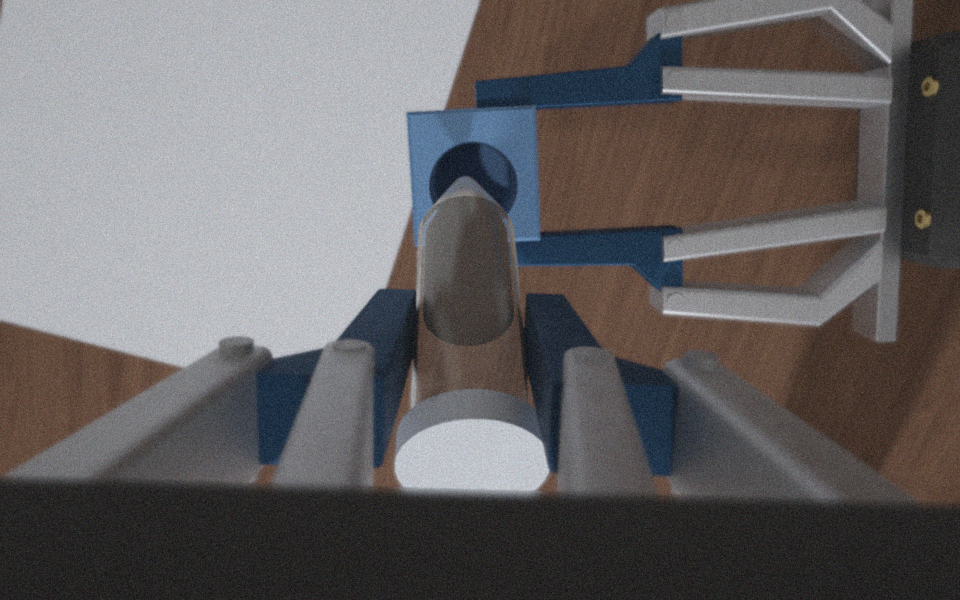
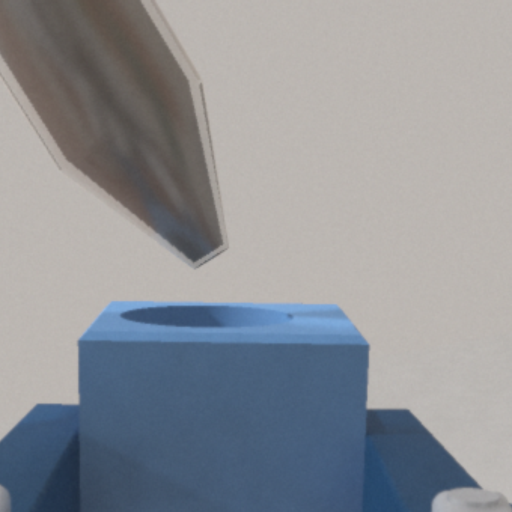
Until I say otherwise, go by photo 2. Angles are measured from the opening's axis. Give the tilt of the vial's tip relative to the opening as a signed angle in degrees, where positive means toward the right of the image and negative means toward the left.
+33°
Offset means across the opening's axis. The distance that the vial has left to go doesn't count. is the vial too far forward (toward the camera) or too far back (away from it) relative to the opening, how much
too far back, 2 mm
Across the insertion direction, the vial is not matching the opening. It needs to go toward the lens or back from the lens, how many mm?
Toward the lens, 2 mm.
